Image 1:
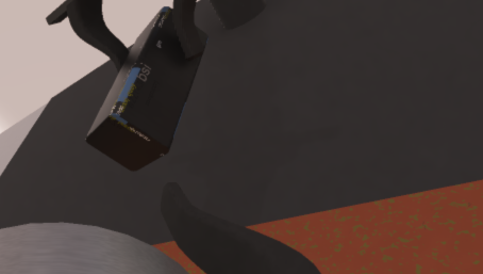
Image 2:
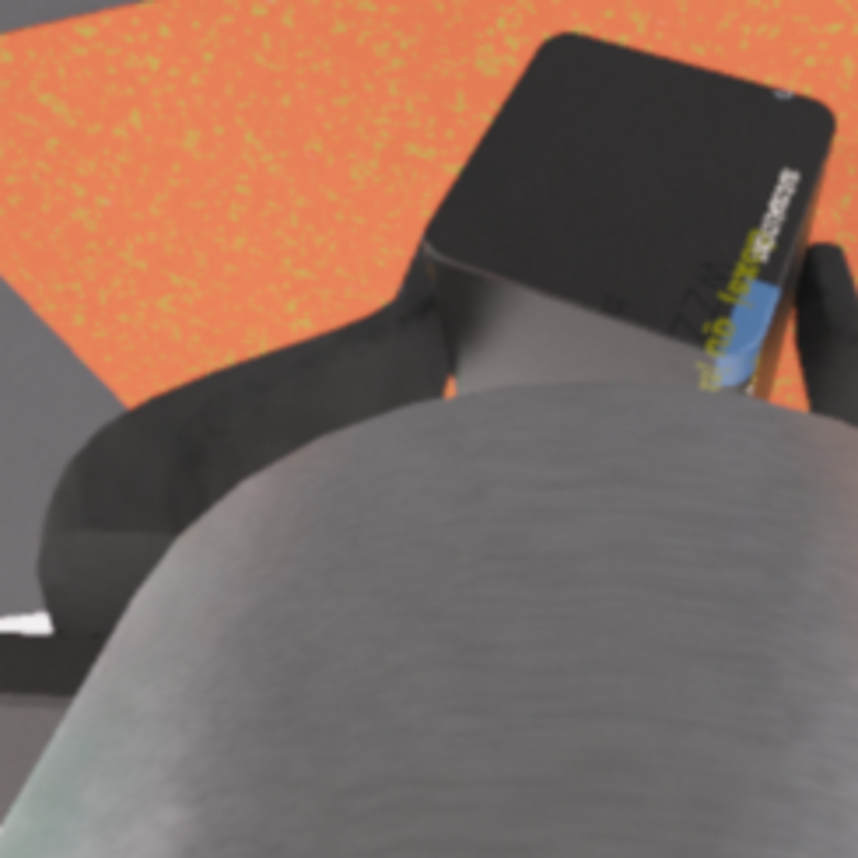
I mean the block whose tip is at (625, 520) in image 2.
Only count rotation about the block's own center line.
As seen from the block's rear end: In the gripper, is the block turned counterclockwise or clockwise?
clockwise
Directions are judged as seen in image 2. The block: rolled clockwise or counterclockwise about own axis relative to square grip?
clockwise
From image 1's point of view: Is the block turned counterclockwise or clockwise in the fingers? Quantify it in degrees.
counterclockwise, 19°
